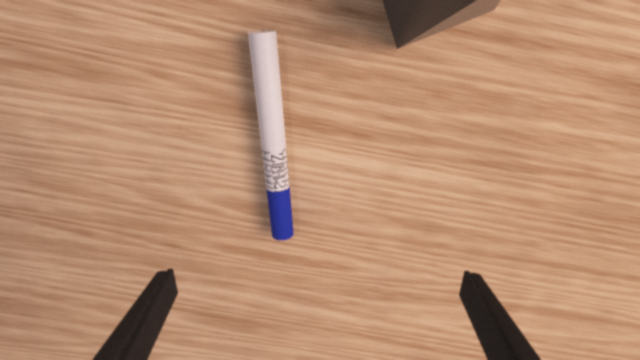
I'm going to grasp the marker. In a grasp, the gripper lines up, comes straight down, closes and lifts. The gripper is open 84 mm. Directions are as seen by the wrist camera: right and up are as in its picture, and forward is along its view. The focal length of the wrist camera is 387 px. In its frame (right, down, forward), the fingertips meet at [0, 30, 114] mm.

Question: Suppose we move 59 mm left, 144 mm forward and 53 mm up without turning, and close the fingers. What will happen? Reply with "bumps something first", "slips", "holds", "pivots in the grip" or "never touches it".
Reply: holds
